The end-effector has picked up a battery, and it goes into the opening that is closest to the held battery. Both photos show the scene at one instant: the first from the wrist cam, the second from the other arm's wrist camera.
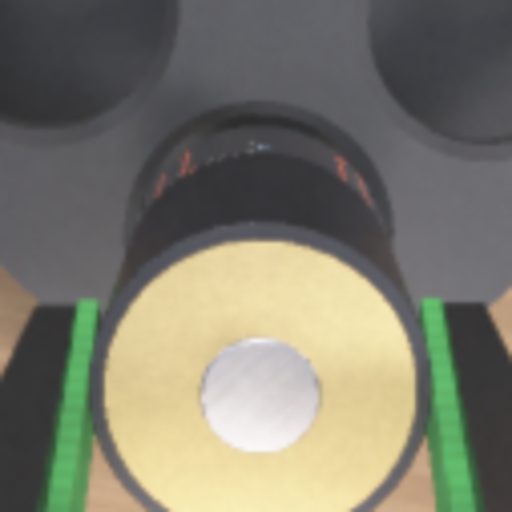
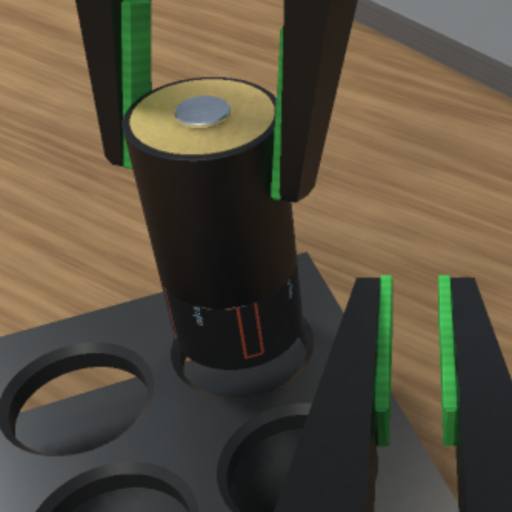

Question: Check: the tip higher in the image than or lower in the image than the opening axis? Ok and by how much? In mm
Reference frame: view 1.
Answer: 0 mm
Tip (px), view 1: [259, 249]
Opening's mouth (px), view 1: [258, 237]
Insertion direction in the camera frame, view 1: [0.00, -0.31, 0.95]
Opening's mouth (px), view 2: [243, 345]
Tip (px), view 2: [239, 324]
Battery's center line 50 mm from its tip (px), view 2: [210, 159]
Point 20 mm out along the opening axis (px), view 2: [233, 288]
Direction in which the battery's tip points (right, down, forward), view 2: [-0.02, 0.71, 0.70]
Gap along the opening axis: 8 mm
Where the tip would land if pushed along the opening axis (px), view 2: [242, 345]
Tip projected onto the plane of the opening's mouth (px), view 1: [259, 236]
